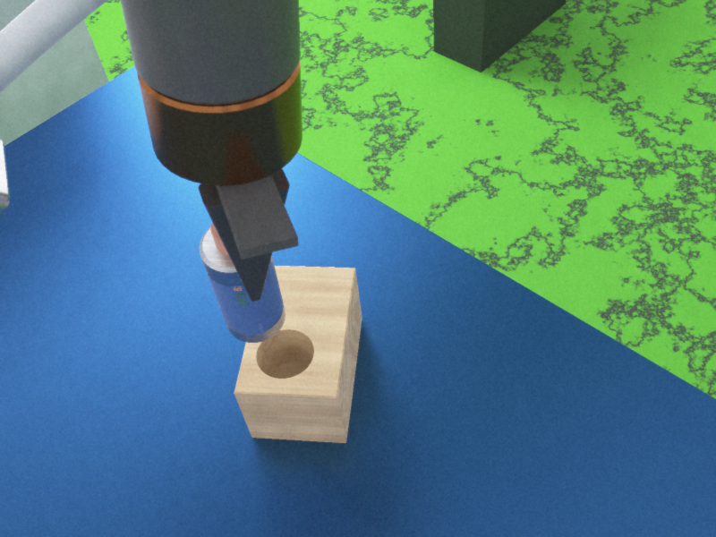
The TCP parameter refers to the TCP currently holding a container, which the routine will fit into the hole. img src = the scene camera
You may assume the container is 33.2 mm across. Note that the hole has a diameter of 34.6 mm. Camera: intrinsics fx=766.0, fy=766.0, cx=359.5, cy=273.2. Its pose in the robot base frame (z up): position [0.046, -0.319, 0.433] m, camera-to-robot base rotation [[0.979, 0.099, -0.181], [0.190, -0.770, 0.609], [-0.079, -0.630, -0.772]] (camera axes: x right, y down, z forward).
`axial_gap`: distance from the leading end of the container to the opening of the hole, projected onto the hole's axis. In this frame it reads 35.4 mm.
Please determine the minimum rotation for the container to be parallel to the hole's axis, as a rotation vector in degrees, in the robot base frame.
[-5, -3, 0]

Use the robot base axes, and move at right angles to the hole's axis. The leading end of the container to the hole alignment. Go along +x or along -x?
+x

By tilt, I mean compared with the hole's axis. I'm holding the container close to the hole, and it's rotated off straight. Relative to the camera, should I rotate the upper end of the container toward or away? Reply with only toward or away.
away

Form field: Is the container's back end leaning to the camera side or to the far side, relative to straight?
The back end leans 5° to the camera side.

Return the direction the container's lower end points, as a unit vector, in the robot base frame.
[-0.05, 0.08, -1.00]

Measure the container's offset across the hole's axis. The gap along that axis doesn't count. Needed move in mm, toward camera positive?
3.8 mm

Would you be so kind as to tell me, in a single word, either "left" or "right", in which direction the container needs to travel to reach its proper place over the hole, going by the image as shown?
right

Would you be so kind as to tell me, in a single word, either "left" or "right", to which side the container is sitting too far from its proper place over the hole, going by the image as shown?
left

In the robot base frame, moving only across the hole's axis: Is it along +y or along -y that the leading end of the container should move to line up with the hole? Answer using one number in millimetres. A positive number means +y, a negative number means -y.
+1.5
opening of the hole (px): (285, 353)
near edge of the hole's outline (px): (292, 377)
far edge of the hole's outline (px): (278, 331)
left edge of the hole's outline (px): (256, 362)
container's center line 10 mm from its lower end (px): (253, 309)
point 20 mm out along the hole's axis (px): (279, 334)
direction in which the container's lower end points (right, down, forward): [0.05, 0.56, 0.83]
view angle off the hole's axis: 35 degrees
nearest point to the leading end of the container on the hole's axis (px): (275, 318)
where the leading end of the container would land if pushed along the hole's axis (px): (267, 353)
